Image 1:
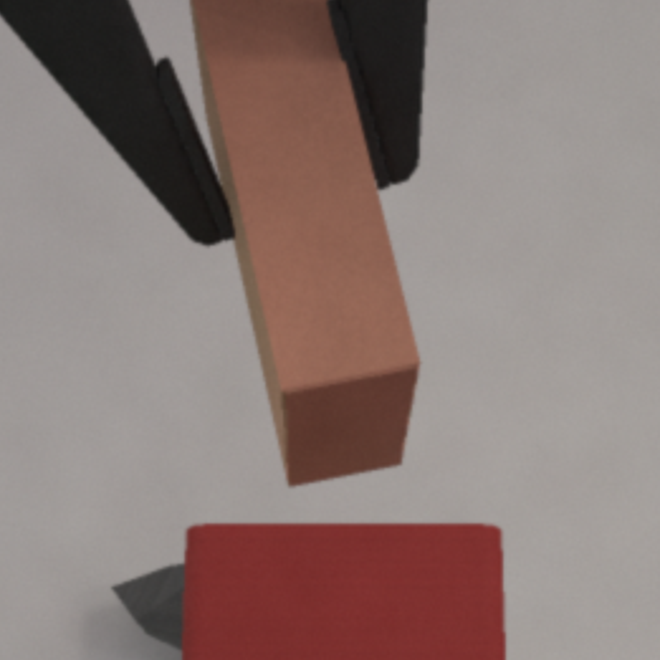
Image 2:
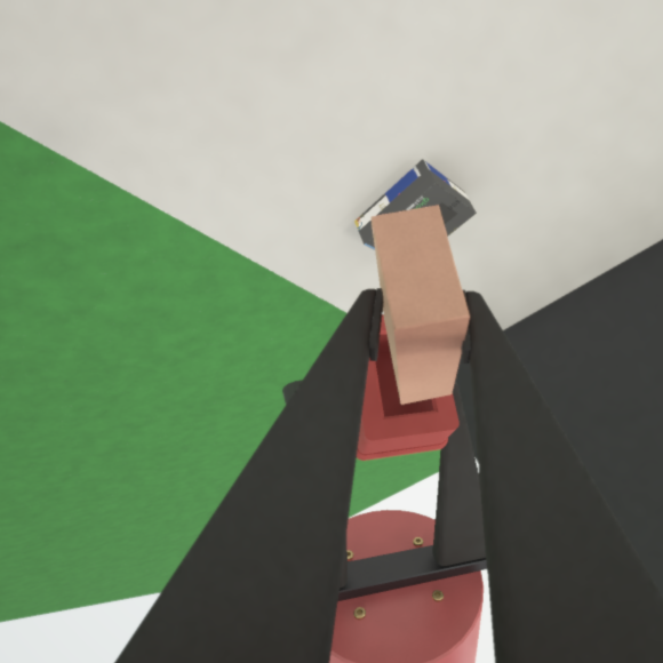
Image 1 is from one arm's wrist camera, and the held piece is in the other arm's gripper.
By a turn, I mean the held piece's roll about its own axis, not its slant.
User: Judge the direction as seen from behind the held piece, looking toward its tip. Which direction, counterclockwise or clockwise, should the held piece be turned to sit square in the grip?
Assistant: Clockwise
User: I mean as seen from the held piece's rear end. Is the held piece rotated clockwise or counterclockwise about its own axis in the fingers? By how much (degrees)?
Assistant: Counterclockwise, 13°
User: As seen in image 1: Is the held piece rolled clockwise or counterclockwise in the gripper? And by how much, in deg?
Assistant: Clockwise, 13°
